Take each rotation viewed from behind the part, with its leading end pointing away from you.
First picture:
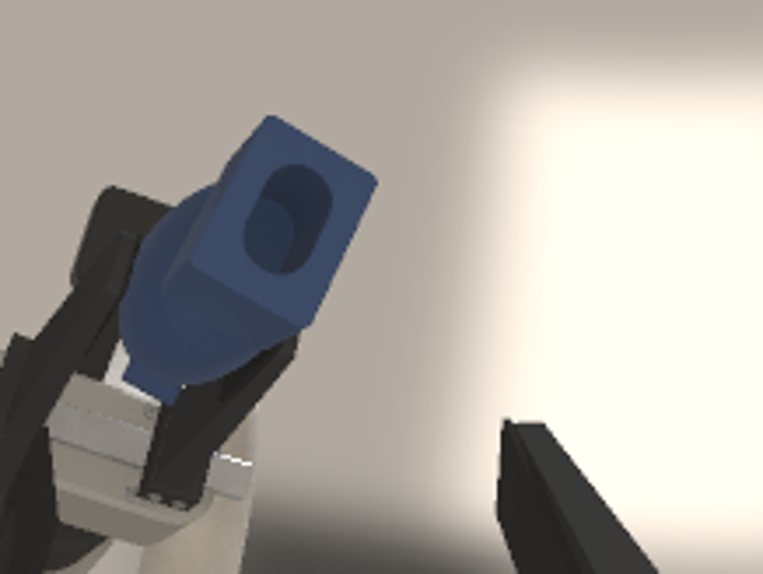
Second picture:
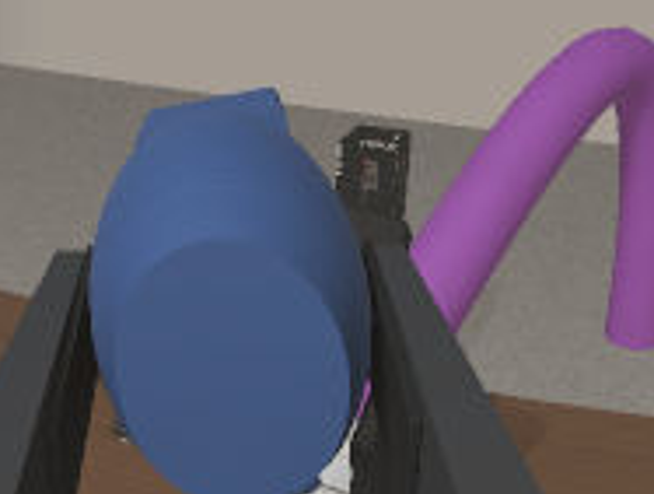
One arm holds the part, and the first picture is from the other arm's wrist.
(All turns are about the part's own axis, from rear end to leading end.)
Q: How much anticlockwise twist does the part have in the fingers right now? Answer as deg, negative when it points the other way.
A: 10
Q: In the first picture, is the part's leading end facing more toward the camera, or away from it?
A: toward
